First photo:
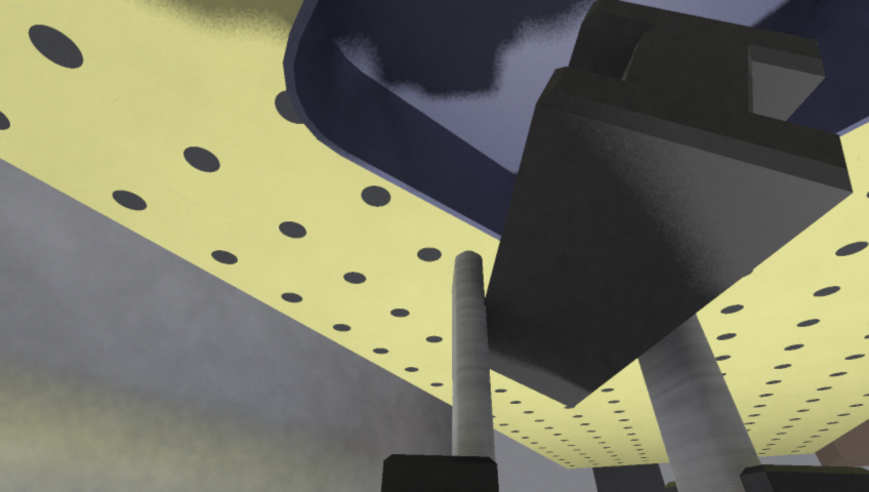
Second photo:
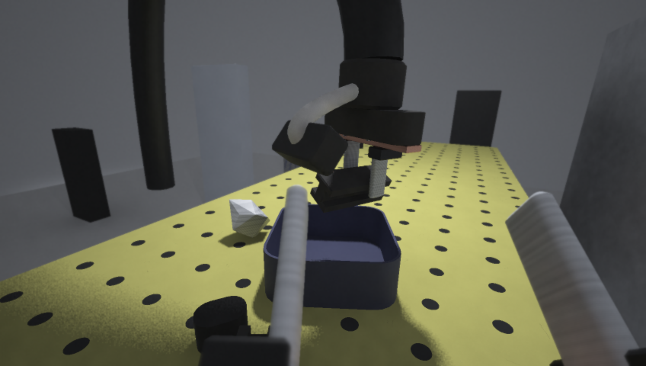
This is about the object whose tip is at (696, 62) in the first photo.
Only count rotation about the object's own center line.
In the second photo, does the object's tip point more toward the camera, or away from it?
Toward

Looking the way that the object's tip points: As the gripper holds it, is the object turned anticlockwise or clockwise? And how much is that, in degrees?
Anticlockwise, 24.8°
